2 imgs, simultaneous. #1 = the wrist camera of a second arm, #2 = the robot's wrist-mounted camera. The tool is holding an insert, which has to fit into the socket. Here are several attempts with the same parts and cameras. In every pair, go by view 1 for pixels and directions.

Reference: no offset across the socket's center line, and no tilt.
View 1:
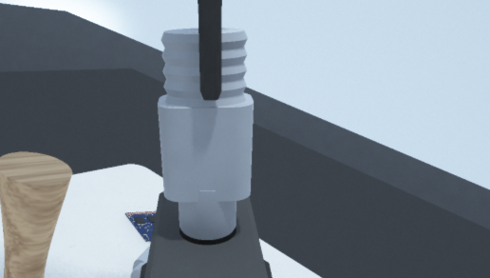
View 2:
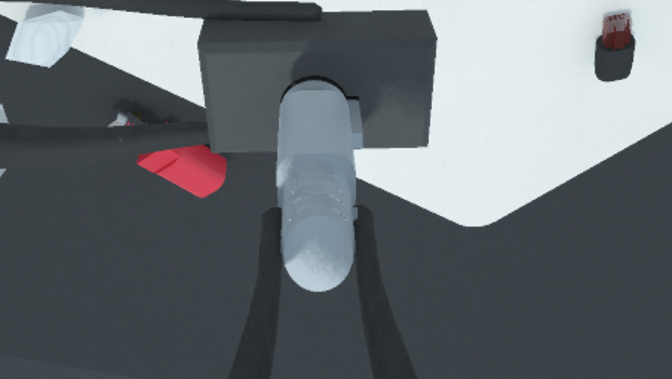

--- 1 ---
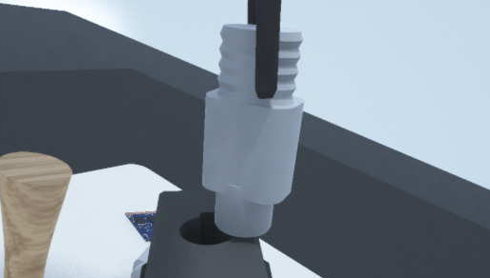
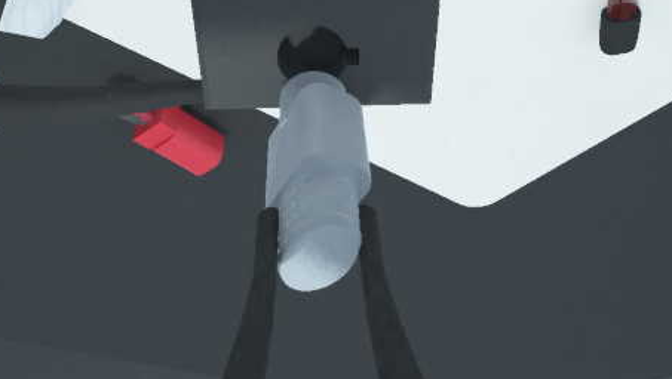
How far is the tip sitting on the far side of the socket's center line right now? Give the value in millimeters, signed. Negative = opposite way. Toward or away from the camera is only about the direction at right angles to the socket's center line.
+1
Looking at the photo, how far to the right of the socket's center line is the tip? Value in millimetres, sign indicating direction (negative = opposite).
+10
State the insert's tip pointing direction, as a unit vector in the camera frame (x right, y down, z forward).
[-0.04, 0.87, 0.50]
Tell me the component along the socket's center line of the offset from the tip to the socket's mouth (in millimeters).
2

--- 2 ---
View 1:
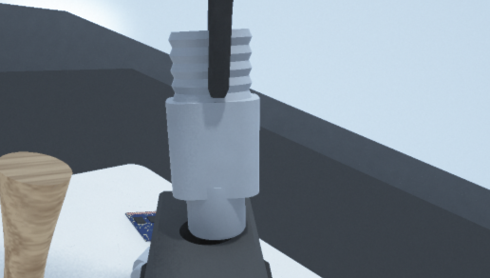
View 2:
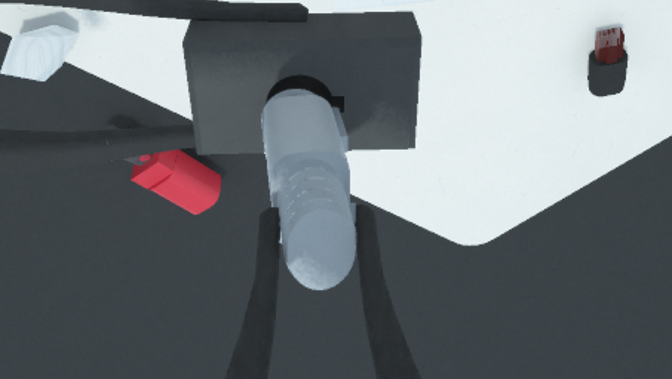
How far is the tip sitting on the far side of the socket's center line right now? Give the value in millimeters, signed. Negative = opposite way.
-1
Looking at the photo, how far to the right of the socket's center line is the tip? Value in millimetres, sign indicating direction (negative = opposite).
+3
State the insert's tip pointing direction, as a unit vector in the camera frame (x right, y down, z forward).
[0.04, 0.91, 0.40]
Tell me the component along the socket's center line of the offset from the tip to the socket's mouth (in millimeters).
1
